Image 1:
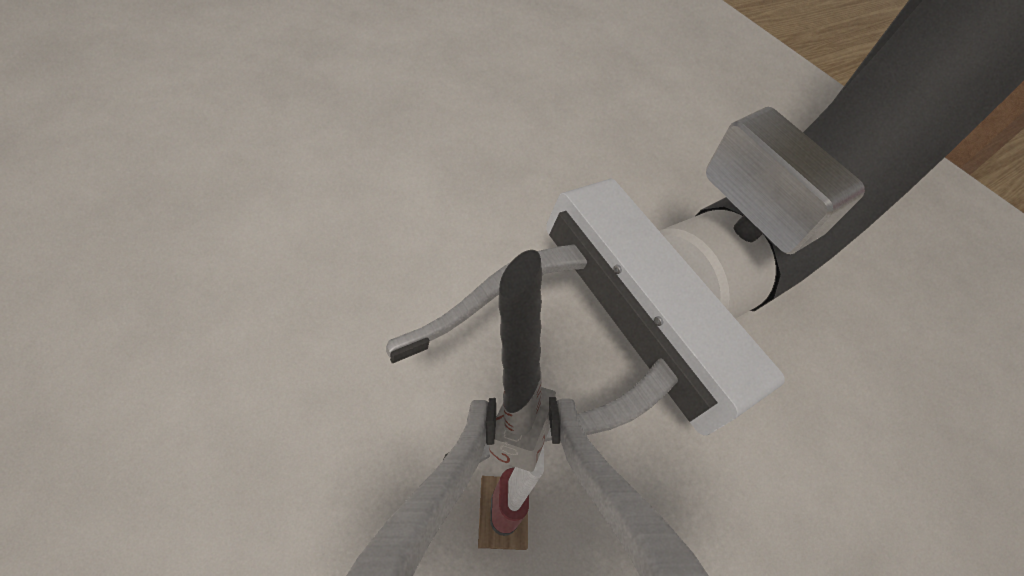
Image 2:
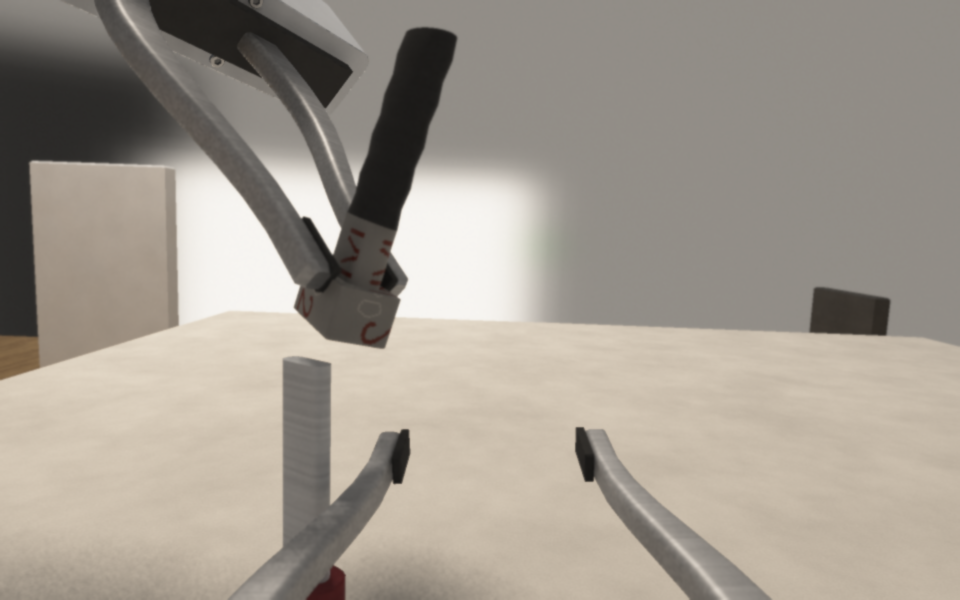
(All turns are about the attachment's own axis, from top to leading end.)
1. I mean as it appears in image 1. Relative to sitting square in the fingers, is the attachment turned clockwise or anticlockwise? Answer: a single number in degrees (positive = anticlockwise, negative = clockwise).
-21
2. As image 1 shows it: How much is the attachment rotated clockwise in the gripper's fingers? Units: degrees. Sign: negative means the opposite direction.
21
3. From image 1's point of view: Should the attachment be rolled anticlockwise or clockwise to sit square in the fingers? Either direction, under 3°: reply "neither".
anticlockwise
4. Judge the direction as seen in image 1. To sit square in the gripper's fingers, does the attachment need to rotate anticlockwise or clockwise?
anticlockwise
